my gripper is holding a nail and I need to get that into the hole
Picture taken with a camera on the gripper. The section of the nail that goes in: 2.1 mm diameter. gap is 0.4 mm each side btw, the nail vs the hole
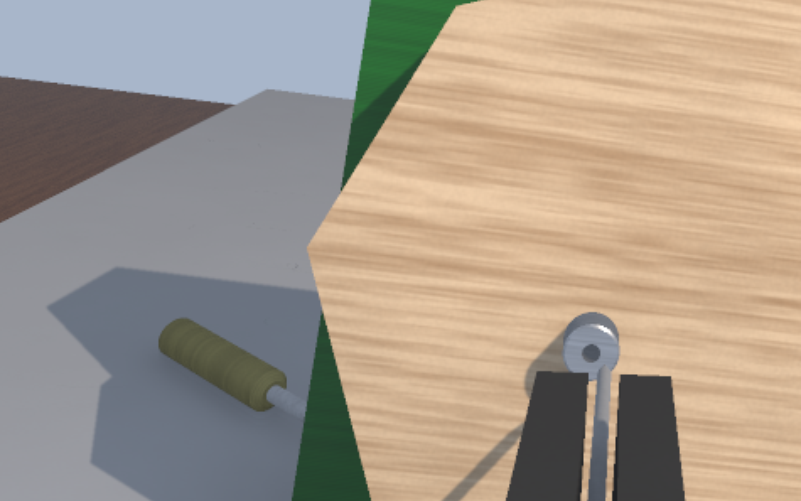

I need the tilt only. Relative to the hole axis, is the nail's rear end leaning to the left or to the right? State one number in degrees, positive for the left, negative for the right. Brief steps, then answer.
Leading end at [604, 365]
30 mm back along its center line: [598, 465]
If it were straight, that would be at [608, 464]
The difference has a component of 9.8 px to the left
At about 8.14 px/mm, that's 9.8 / 8.14 = 1.2 mm
Its rear end leans asin(1.2 / 30) = 2° that way, so its leading end points to the right
So: 2

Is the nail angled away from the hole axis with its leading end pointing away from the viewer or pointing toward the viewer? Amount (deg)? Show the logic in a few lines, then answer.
If it were straight, the nail would be seen about 22° from end-on
It's seen about 22° from end-on
Its rear end leans 22 - 22 = 0°
So: 0°
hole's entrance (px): [591, 353]
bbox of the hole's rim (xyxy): [581, 344, 600, 362]
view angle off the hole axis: 22°
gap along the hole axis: 3.9 mm
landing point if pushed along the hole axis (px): [604, 355]
